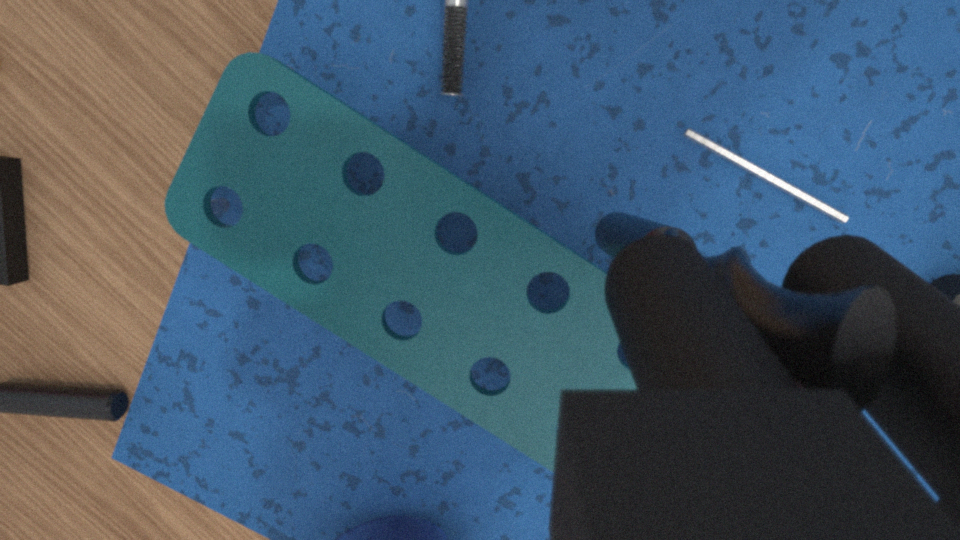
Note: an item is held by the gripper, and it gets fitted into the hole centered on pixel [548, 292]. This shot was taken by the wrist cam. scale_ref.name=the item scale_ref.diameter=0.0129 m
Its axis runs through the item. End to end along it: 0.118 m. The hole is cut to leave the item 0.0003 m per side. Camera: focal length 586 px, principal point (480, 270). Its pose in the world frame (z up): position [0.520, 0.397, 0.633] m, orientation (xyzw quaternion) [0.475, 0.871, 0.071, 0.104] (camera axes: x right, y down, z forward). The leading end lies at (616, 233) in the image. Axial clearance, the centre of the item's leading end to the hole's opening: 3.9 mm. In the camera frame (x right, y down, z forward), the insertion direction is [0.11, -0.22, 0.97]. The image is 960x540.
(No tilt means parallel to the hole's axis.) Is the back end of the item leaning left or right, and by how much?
Right, 5°
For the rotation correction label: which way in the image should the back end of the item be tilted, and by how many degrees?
Left, 5°
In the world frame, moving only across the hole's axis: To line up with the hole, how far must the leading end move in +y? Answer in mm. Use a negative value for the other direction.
-5.9
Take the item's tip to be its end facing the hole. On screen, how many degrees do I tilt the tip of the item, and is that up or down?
4°, up
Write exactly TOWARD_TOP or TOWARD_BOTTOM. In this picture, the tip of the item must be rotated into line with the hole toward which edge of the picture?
TOWARD_TOP
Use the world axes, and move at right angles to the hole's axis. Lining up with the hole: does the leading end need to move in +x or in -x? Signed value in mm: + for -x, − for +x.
-27.1
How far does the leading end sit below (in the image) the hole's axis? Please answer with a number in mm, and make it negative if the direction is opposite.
-19.8
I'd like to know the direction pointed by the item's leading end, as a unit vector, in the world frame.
[0.10, -0.04, -0.99]
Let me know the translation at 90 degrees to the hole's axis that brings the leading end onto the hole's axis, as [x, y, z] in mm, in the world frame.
[27.1, -5.9, 0.0]
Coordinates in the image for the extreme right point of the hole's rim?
(570, 293)
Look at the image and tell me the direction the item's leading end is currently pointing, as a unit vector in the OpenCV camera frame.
[0.03, -0.16, 0.99]
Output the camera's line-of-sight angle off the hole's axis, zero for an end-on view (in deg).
15 deg
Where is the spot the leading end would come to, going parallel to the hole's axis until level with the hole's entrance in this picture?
(614, 231)
